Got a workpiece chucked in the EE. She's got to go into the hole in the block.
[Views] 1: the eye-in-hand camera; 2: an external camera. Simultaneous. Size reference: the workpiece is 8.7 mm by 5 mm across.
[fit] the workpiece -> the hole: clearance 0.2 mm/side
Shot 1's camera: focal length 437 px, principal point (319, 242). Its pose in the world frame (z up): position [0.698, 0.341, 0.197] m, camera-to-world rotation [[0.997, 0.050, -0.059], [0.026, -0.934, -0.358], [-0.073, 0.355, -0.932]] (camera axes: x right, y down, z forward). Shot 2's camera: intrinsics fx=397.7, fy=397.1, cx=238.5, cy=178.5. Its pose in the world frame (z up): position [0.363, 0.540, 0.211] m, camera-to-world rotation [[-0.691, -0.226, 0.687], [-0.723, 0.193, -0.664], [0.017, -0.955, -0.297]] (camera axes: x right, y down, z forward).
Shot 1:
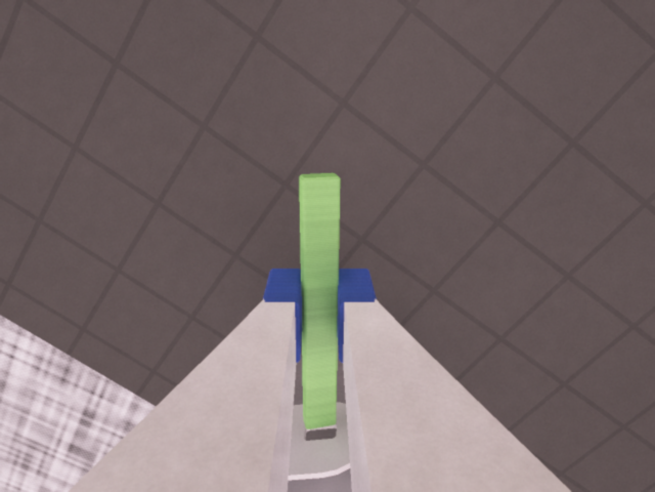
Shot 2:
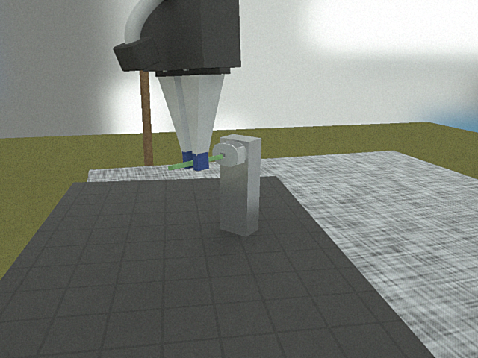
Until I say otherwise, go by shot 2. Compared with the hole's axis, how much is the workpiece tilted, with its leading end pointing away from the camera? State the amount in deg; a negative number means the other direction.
-10
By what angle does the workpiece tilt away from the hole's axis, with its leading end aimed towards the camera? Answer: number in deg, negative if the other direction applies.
10
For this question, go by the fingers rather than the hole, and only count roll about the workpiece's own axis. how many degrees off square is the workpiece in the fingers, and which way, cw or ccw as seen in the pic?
13° ccw
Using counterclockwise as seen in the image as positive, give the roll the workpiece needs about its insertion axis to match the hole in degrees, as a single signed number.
-17
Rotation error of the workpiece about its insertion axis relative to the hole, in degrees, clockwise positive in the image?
-17
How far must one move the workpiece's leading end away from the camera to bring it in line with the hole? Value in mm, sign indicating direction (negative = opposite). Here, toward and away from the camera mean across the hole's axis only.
-0.6
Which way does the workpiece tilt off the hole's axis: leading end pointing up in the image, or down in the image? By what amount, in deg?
4 degrees down
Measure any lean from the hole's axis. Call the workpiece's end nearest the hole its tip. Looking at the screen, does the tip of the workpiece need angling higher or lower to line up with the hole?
Higher
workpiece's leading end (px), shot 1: (319, 422)
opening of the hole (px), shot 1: (320, 432)
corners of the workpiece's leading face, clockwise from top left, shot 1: (304, 419), (331, 414), (334, 425), (307, 429)
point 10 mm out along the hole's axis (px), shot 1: (313, 403)
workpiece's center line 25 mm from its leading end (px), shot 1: (319, 346)
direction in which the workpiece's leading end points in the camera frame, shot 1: [0.00, 0.94, 0.35]
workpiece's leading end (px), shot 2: (220, 156)
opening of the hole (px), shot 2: (221, 155)
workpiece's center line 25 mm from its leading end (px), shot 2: (203, 160)
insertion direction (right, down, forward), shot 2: [0.56, -0.24, 0.79]
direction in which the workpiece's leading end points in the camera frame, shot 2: [0.70, -0.20, 0.68]
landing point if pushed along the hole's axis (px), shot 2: (221, 156)
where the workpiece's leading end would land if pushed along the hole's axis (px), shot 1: (320, 428)
